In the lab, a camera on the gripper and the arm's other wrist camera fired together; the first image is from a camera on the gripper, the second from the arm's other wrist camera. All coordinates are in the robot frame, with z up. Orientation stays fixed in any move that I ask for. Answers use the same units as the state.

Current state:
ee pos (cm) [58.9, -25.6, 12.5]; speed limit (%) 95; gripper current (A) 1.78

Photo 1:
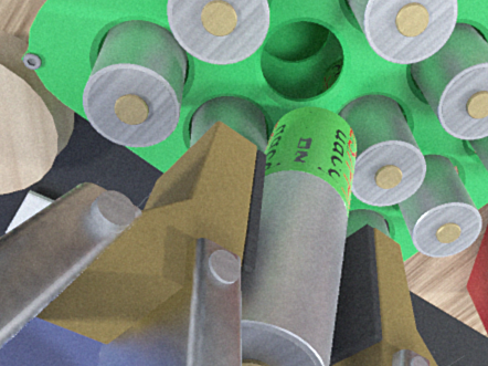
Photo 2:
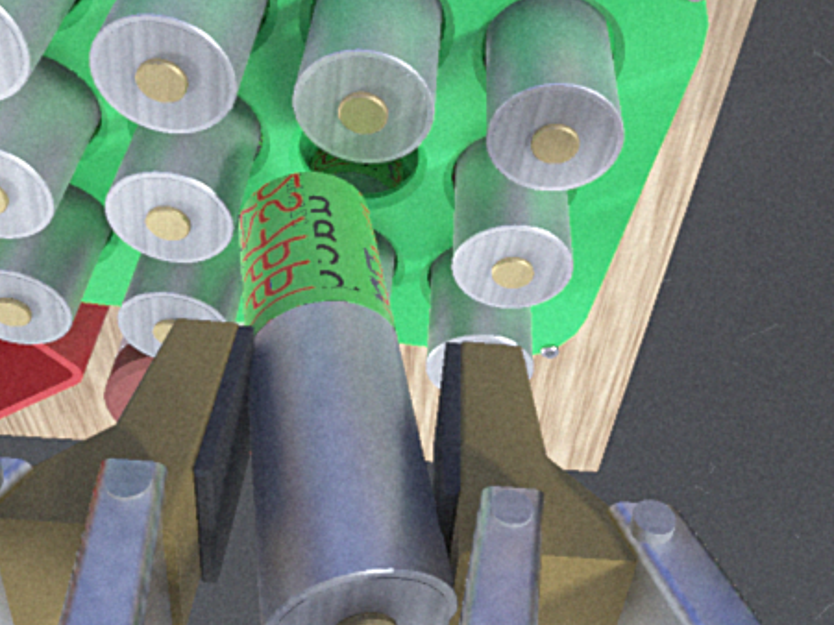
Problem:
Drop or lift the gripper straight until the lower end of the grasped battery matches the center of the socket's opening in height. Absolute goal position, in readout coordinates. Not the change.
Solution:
[58.9, -25.6, 10.0]
